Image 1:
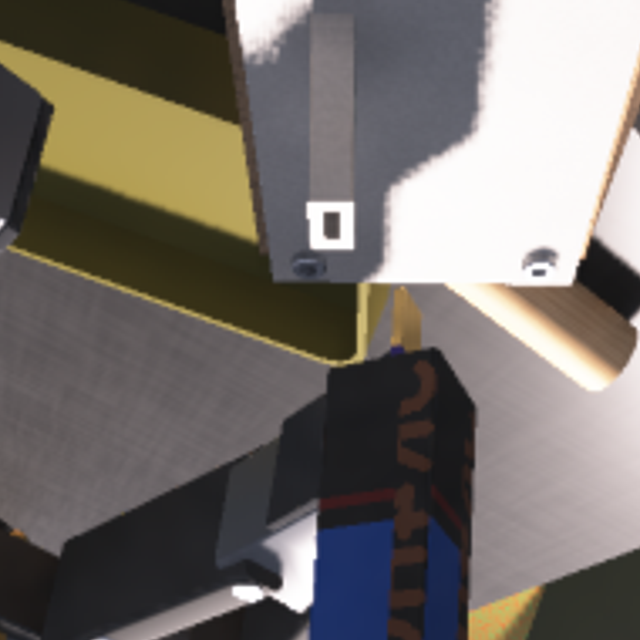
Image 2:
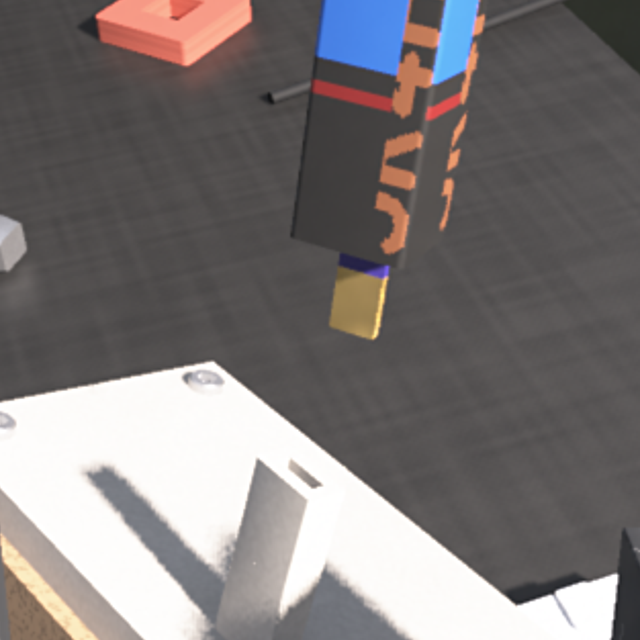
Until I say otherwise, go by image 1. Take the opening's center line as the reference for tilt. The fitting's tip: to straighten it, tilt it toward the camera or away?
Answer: Toward, by 5°.
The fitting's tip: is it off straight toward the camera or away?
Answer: Away, by 5°.
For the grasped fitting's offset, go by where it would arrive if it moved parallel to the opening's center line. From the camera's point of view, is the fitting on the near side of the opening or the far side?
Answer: The near side.
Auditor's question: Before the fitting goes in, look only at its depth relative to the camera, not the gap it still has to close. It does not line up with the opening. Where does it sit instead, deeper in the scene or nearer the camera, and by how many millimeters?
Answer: Nearer the camera, 5.3 mm
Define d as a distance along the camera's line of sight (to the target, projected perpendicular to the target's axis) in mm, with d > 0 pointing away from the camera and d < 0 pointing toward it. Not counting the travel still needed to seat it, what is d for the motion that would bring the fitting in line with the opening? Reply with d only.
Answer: 5.3
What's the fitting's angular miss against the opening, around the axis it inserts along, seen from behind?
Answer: 24 degrees counterclockwise
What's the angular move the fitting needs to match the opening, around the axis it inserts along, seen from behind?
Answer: 24 degrees clockwise
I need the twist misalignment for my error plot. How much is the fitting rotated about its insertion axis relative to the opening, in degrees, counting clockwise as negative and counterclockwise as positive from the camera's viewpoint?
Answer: 24°
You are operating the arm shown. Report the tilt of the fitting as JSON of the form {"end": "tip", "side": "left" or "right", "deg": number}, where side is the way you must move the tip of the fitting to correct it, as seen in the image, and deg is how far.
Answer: {"end": "tip", "side": "left", "deg": 3}
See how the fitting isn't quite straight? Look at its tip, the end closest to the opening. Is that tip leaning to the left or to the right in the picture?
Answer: Right
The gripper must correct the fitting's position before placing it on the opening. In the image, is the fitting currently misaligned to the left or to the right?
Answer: To the right
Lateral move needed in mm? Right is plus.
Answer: -8.1 mm
